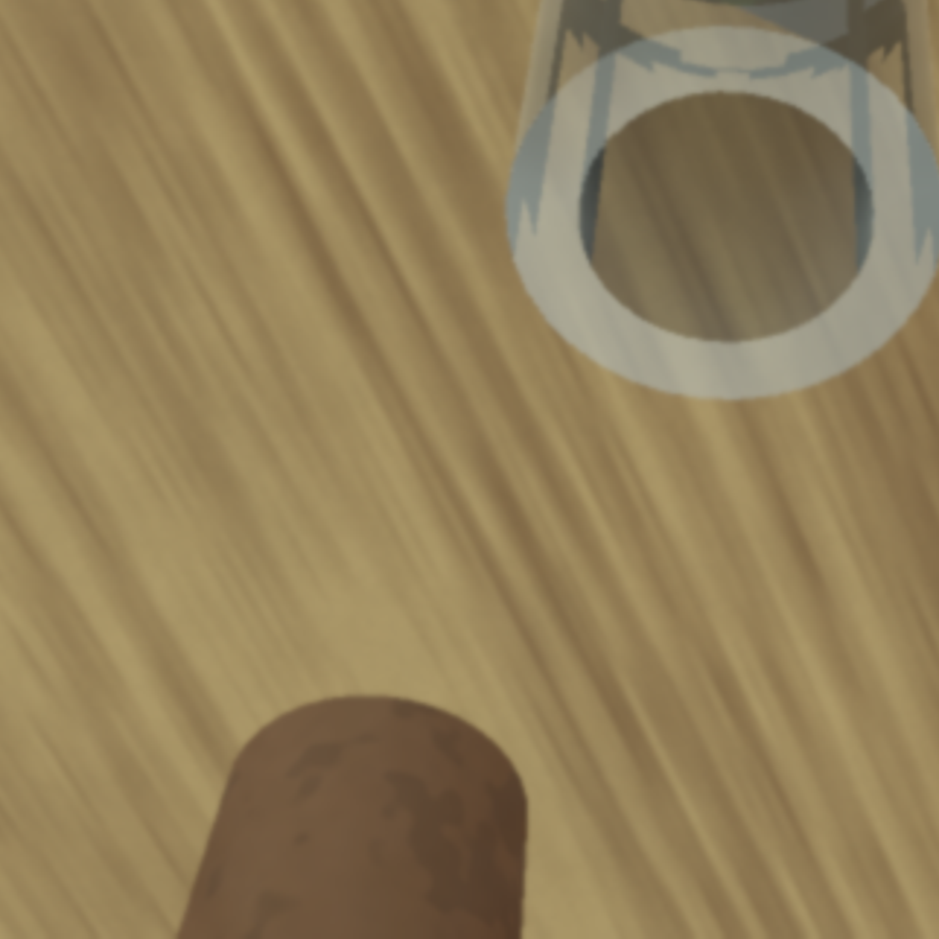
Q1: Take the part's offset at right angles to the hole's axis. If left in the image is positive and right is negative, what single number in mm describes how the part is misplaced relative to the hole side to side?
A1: +10.5 mm
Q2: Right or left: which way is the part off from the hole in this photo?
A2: It's off to the left.
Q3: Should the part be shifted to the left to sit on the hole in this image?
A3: No
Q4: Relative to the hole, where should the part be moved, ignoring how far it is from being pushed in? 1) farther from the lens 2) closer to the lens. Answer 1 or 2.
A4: 2
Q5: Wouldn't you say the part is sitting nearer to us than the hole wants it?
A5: No
